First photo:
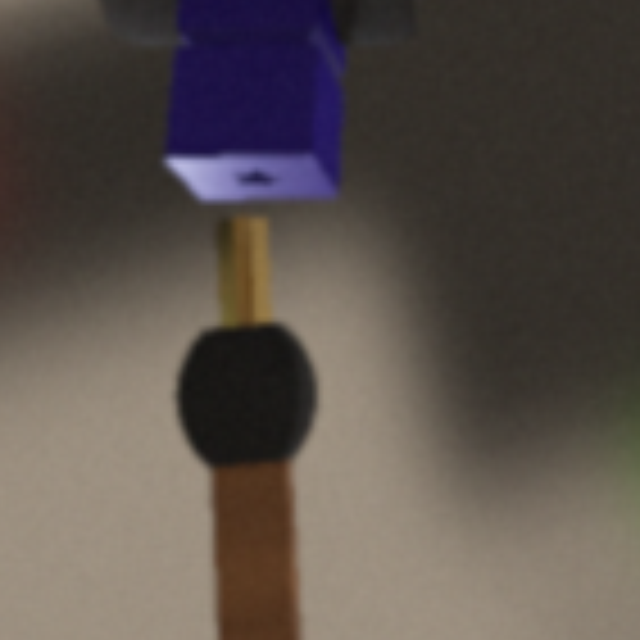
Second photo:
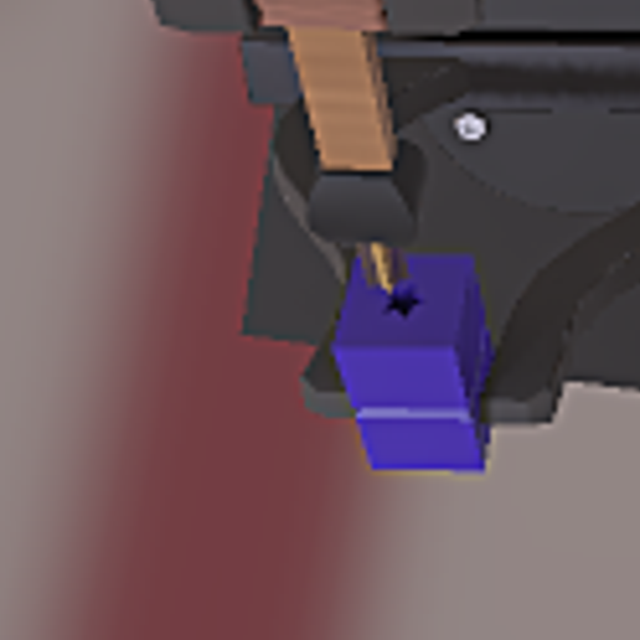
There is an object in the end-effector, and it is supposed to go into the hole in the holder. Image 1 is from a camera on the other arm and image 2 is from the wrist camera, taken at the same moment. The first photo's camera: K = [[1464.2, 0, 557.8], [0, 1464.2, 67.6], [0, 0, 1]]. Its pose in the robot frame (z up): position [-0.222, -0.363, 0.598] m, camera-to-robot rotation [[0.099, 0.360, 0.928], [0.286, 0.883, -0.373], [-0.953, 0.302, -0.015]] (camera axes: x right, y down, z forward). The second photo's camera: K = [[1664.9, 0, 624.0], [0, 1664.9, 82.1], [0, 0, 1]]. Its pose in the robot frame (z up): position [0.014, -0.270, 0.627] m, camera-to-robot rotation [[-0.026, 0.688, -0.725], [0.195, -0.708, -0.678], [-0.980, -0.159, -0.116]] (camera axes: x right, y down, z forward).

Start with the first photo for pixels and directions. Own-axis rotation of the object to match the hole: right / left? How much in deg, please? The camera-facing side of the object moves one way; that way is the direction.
Hard to tell from this view: probably between 24 degrees left and 10 degrees right. A closer look or another angle would help.
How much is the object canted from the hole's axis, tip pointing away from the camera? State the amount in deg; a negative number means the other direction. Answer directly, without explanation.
-6
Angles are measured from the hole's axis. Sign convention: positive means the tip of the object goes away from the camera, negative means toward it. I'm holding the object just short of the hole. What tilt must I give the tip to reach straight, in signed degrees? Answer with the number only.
6
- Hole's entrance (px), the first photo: [255, 178]
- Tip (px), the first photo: [240, 219]
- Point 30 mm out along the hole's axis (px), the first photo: [233, 523]
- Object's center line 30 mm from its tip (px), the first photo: [256, 568]
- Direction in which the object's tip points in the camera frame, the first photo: [-0.10, -0.97, 0.24]
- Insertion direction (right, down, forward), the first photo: [-0.01, -0.93, 0.36]
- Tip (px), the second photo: [387, 277]
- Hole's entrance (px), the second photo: [403, 300]
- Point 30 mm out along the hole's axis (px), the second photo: [349, 97]
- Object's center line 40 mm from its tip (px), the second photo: [330, 28]
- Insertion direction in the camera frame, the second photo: [0.08, 0.72, 0.68]
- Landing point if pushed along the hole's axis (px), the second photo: [394, 300]
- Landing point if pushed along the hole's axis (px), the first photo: [243, 178]
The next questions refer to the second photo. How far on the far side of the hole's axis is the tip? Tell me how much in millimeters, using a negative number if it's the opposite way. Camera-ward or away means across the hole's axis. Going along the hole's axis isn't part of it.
0.5
